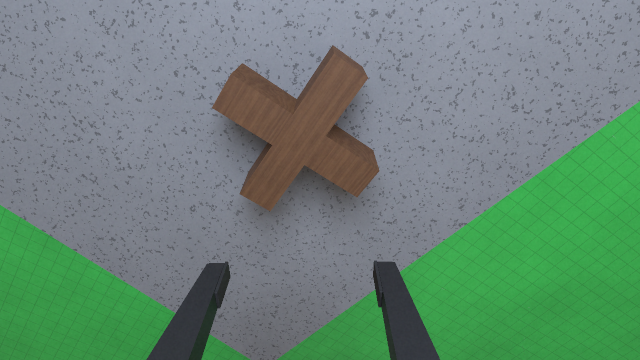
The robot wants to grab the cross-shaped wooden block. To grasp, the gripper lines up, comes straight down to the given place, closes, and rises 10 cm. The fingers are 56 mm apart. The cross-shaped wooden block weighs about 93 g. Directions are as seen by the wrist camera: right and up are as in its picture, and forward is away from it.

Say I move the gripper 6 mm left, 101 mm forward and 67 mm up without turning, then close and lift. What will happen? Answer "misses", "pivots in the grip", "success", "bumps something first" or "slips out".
success
